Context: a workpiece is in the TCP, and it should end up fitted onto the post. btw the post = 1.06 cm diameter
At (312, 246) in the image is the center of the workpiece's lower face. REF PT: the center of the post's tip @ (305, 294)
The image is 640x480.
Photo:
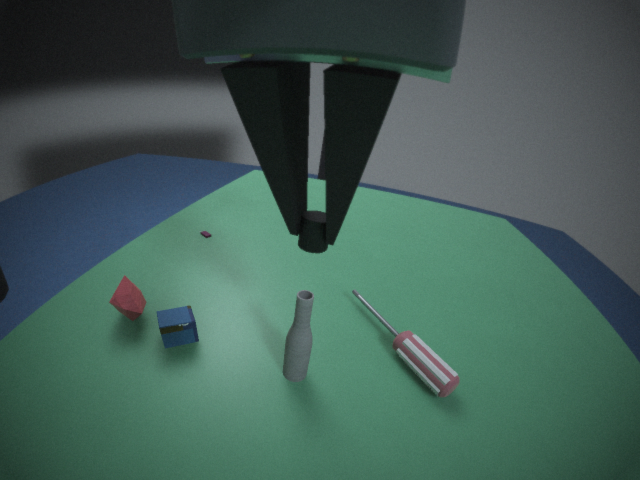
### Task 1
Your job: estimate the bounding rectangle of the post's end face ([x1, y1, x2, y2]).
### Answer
[296, 289, 314, 300]
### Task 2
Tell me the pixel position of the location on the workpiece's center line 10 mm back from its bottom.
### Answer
(315, 229)
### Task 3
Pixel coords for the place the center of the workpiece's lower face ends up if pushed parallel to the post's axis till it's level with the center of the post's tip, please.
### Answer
(305, 297)
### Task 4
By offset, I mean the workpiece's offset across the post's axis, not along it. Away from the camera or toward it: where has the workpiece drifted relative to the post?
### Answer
Toward it
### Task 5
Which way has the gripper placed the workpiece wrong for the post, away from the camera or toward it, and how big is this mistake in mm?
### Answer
Toward the camera, 2.7 mm.
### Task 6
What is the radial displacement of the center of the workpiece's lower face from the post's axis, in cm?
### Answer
0.27 cm
